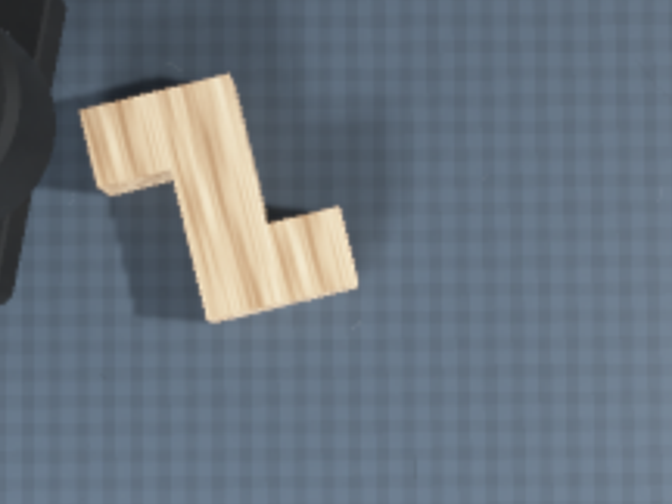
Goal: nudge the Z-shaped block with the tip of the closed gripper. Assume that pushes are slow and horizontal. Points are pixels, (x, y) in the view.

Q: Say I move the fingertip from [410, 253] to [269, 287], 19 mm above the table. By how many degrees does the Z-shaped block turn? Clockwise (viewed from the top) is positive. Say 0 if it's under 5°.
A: 25

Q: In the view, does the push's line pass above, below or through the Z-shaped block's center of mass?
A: Below it

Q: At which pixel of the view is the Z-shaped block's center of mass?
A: [222, 201]

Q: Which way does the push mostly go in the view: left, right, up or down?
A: left
